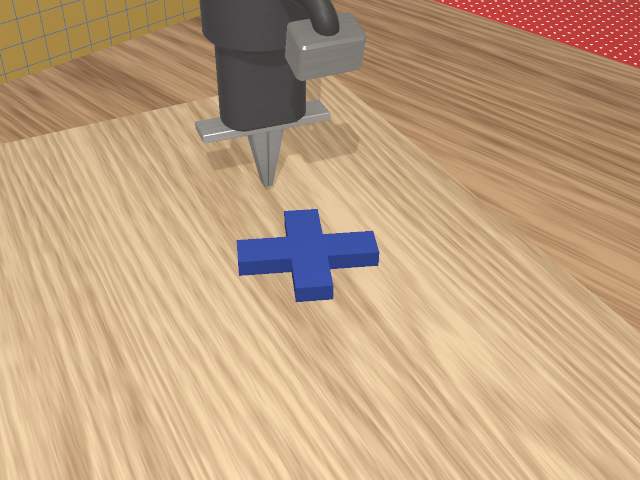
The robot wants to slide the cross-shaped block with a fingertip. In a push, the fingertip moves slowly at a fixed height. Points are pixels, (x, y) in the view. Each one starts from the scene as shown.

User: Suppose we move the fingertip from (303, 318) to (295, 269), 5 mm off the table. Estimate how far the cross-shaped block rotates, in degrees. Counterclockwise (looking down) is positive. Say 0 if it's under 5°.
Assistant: -9

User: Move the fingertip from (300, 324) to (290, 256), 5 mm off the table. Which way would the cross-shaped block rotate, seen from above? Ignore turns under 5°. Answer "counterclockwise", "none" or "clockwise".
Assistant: clockwise

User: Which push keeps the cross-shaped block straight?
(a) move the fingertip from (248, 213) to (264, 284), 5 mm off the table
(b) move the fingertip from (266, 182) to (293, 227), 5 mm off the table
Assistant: (b)

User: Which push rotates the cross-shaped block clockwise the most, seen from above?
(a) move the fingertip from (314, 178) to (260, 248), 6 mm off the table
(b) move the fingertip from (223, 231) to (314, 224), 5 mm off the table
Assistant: (b)

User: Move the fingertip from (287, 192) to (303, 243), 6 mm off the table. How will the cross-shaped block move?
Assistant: It slides along with almost no turn.

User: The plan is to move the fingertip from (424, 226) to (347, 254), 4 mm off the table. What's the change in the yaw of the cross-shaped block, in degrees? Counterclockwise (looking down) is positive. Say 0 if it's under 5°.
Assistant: -6

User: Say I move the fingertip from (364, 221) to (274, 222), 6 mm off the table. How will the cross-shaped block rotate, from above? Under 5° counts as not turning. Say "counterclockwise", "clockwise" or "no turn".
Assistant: counterclockwise

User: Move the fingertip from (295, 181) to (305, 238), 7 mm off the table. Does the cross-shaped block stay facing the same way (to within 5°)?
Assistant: Yes

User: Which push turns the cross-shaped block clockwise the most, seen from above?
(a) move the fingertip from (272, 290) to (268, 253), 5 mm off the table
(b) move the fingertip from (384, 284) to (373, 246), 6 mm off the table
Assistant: (a)

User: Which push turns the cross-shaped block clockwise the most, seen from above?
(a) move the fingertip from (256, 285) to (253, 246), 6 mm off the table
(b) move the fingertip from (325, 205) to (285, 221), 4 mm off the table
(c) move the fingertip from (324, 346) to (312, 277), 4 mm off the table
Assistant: (a)
